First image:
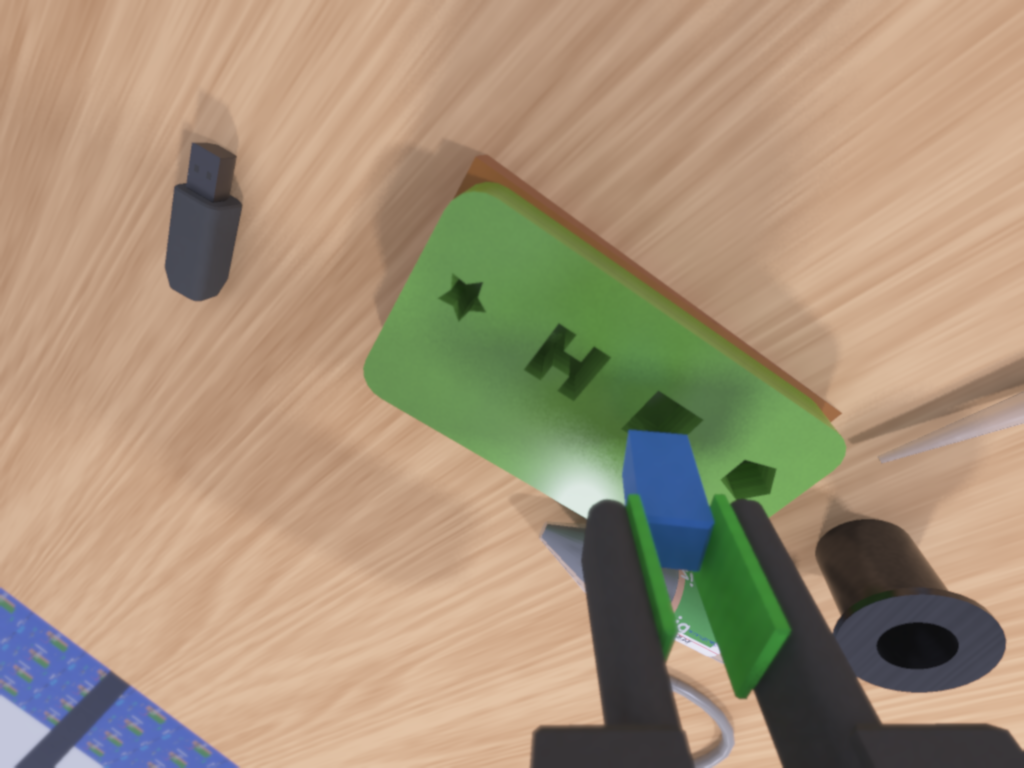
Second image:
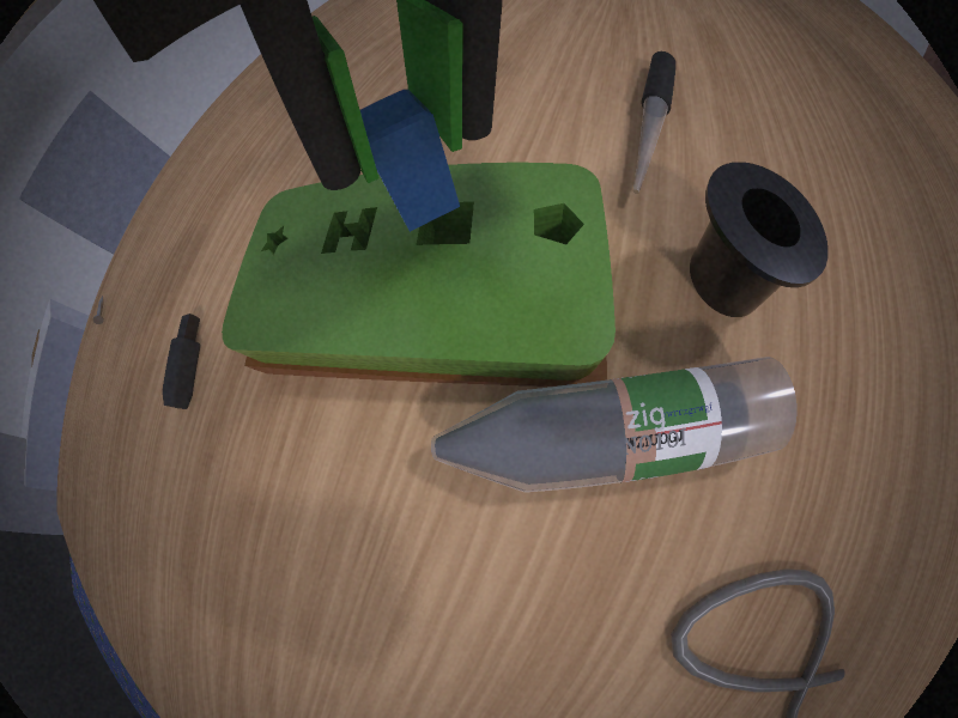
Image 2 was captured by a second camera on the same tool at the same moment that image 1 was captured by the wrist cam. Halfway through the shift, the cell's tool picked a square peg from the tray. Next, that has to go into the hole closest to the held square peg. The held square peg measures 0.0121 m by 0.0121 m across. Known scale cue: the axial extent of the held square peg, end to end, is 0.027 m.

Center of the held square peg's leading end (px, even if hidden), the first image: [652, 452]
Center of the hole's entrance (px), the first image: [661, 424]
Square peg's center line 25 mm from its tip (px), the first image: [669, 539]
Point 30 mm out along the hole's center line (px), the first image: [683, 516]
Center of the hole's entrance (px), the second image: [445, 222]
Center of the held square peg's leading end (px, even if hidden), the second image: [425, 204]
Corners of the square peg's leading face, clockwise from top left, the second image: [397, 201], [436, 181], [455, 208], [413, 229]
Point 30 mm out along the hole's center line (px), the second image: [412, 131]
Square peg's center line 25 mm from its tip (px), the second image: [389, 118]
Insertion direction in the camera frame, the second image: [0.16, 0.25, 0.95]
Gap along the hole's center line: 10 mm
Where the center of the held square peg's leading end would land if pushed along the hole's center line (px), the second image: [435, 230]
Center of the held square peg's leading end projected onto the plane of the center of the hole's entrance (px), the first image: [647, 426]
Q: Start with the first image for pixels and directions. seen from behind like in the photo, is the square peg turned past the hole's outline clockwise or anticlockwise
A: anticlockwise
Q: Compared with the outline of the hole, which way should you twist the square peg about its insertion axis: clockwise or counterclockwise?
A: Twist it clockwise.
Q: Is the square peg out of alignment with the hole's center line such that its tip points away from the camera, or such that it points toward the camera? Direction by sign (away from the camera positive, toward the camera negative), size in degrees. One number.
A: 0
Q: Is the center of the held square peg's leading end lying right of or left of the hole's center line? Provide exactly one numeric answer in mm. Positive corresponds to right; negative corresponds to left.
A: -3
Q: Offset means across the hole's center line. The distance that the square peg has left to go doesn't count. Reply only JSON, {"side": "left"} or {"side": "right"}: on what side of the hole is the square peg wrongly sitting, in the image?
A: {"side": "left"}
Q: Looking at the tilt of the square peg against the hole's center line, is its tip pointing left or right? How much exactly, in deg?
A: 0 deg
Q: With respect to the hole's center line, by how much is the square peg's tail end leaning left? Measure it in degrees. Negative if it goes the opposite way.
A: 0
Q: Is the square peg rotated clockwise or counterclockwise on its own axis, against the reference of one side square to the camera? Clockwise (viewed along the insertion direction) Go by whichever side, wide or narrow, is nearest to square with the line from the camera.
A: Clockwise
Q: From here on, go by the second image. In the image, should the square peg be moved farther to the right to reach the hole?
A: Yes
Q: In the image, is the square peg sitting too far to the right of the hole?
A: No
